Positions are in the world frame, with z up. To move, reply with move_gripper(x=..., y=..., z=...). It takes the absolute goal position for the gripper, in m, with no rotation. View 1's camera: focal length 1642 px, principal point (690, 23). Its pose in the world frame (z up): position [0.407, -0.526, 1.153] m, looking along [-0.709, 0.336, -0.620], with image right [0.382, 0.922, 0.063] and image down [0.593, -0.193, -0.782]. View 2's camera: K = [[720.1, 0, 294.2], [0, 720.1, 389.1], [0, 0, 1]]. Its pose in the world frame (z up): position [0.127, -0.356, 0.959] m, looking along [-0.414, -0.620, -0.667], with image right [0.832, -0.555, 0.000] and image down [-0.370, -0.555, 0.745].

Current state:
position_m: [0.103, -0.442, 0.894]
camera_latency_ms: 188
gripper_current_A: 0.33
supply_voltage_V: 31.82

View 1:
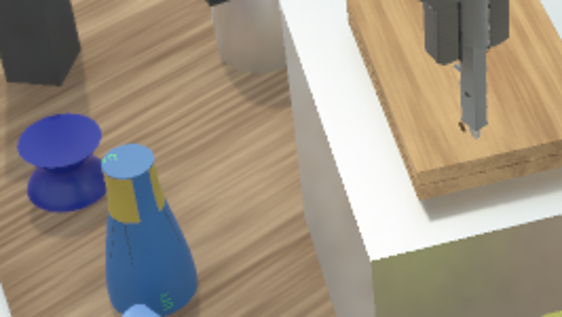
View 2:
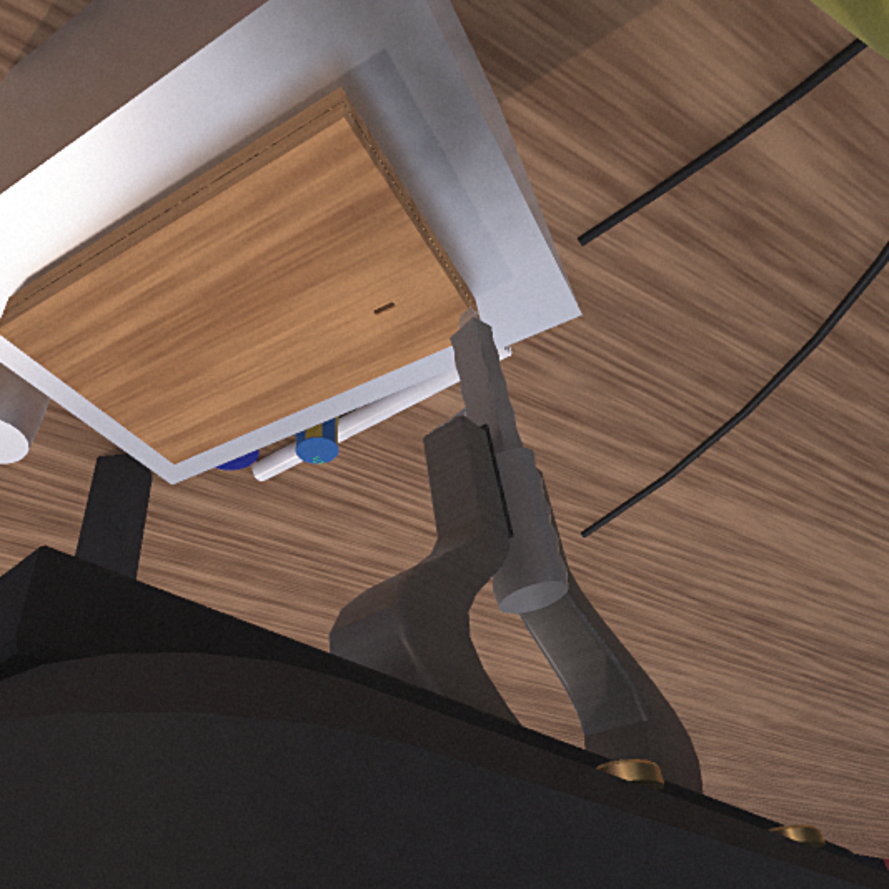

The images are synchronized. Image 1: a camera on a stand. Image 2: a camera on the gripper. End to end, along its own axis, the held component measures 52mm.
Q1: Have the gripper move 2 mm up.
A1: move_gripper(x=0.103, y=-0.442, z=0.896)

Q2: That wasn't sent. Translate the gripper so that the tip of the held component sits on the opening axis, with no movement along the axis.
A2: move_gripper(x=0.088, y=-0.441, z=0.894)
